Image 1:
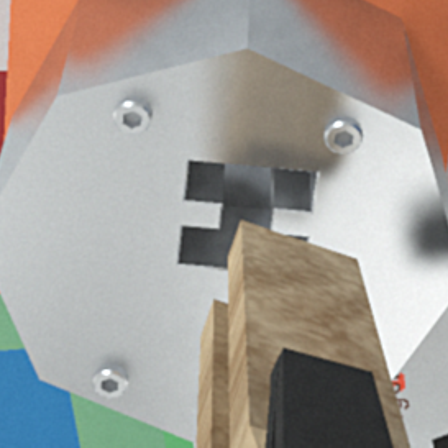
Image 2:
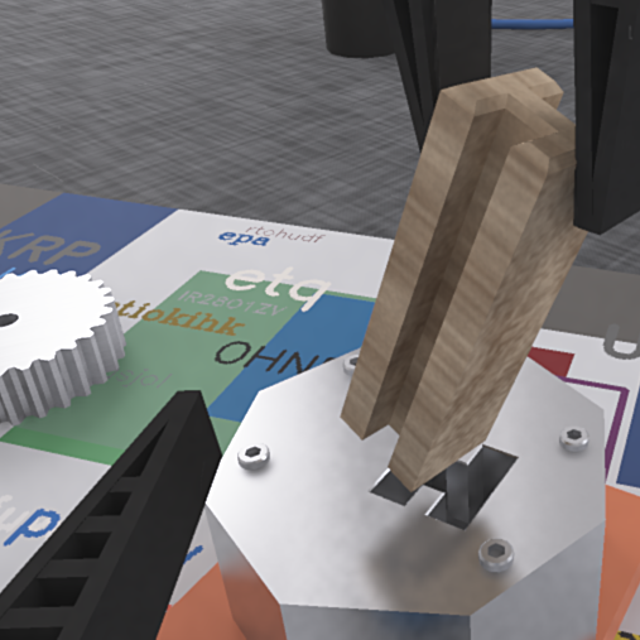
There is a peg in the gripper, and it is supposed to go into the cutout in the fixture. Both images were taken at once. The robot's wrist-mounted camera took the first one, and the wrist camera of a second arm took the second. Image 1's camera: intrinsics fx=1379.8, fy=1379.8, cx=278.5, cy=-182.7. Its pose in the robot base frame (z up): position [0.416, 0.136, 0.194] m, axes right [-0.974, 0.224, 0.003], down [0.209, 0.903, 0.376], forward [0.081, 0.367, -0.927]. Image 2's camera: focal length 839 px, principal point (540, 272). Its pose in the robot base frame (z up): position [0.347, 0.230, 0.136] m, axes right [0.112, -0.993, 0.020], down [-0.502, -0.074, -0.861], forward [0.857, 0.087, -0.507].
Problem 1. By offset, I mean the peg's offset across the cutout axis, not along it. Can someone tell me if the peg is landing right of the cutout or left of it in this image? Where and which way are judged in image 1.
It's landing right of it.
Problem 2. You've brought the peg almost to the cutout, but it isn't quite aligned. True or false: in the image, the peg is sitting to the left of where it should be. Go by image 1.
False
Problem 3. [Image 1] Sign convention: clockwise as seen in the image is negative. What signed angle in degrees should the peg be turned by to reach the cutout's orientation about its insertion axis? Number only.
13
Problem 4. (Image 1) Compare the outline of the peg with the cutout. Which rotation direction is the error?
Clockwise
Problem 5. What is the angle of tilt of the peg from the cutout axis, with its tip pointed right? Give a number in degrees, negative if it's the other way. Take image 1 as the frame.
-2
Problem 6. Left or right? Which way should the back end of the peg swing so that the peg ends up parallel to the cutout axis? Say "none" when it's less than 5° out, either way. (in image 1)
none
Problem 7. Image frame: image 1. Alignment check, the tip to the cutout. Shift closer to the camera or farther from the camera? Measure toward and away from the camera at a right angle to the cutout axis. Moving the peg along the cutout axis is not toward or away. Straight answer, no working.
closer
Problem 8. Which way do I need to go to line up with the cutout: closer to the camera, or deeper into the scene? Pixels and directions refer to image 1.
Closer to the camera.
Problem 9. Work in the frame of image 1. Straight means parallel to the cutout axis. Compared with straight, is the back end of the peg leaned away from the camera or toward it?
Toward the camera
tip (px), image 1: (278, 294)
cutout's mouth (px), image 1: (246, 219)
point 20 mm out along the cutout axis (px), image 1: (243, 323)
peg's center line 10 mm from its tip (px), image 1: (282, 324)
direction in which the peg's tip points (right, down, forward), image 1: [-0.04, -0.03, 1.00]
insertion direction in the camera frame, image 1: [0.00, -0.38, 0.93]
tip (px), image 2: (412, 433)
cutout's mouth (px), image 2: (445, 473)
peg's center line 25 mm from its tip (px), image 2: (457, 321)
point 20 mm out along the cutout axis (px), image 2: (440, 376)
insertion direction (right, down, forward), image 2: [-0.02, 0.86, 0.51]
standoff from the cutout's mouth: 11 mm
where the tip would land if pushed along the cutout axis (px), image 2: (416, 487)
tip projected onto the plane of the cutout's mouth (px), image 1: (278, 237)
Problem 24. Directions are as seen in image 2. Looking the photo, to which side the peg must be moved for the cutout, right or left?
Right
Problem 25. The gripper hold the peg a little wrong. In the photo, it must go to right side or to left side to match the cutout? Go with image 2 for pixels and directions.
Right side
